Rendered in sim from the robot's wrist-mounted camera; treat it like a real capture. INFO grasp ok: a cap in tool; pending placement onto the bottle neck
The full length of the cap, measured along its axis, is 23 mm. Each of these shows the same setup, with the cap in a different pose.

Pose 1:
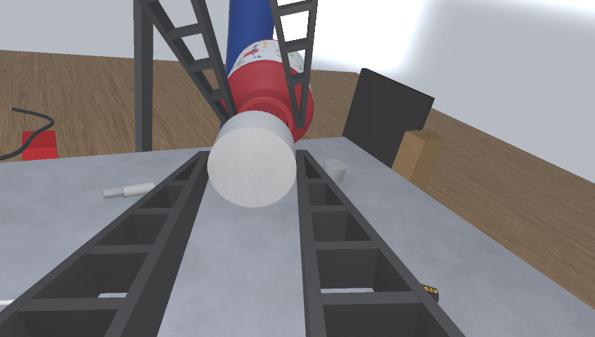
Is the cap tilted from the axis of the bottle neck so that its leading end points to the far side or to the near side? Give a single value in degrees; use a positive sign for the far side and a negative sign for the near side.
4.4
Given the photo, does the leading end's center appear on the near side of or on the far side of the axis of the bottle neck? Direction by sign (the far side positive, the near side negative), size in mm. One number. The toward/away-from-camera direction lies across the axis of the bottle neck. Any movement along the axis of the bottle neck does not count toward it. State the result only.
-0.8
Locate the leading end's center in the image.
x=255, y=147

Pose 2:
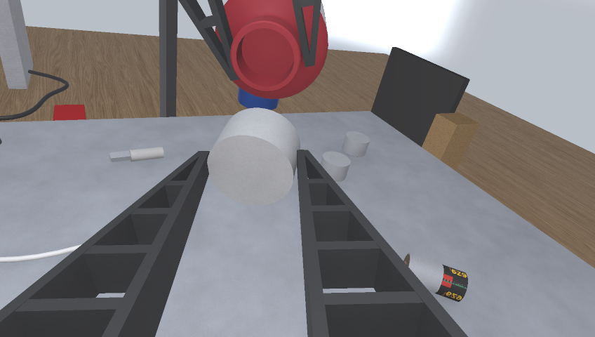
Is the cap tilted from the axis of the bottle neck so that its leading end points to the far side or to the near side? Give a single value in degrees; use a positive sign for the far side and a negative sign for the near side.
-5.4
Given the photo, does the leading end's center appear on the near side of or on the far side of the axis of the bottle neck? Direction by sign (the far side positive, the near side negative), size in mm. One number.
33.1
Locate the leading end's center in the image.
x=261, y=142

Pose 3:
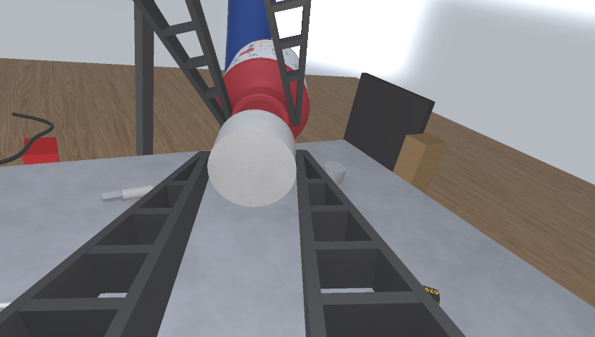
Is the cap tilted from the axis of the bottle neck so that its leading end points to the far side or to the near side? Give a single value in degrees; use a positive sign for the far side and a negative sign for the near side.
0.0
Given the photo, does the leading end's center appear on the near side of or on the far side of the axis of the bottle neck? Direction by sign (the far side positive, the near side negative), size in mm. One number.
0.0
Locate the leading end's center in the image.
x=256, y=146

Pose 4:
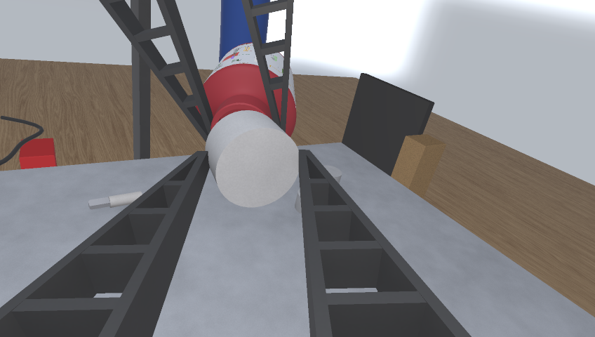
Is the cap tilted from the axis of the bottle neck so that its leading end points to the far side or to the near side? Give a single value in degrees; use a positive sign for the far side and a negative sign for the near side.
7.3
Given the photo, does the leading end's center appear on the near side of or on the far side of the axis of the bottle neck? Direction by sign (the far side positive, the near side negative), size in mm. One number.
-1.1
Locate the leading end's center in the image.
x=244, y=147

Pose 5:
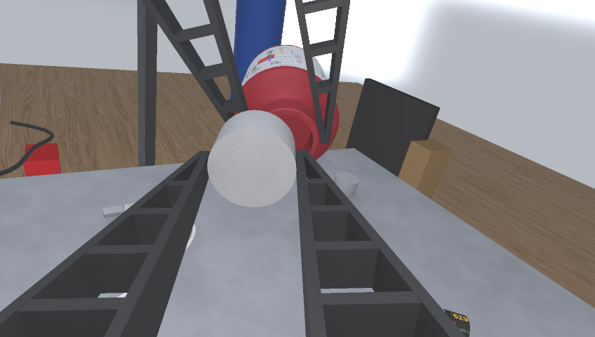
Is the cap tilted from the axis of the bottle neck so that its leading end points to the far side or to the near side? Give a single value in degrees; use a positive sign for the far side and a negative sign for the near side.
1.1
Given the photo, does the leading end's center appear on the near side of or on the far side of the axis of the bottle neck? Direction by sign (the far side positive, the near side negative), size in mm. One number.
3.7
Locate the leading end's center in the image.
x=256, y=147

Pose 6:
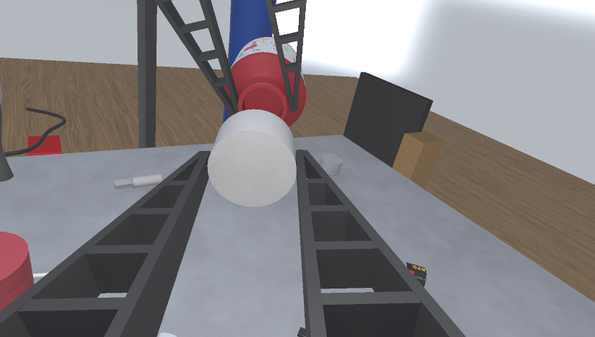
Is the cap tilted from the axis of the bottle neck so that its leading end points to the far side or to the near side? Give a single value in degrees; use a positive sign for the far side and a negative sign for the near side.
-0.6
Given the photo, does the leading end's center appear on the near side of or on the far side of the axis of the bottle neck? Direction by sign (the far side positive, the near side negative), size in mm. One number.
-3.1
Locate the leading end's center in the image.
x=255, y=145

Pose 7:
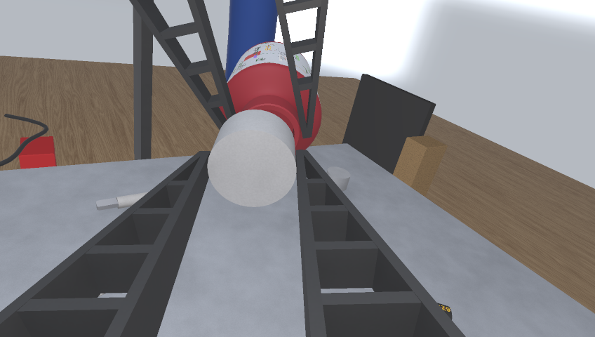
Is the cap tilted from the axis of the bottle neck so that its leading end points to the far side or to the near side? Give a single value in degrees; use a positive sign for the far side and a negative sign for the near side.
0.0
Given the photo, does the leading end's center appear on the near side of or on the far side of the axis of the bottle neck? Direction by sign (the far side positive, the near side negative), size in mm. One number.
2.1
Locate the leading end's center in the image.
x=256, y=146

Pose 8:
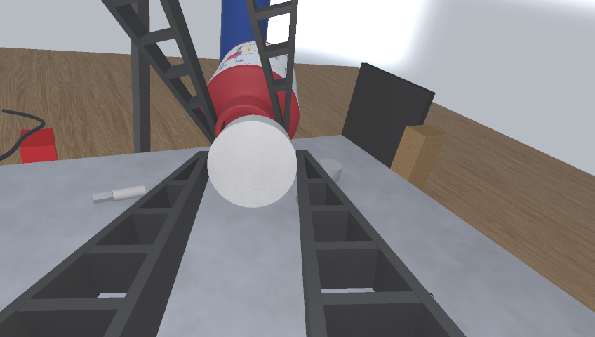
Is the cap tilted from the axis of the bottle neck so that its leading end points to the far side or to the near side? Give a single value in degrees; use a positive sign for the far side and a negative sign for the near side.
16.4
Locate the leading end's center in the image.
x=254, y=153
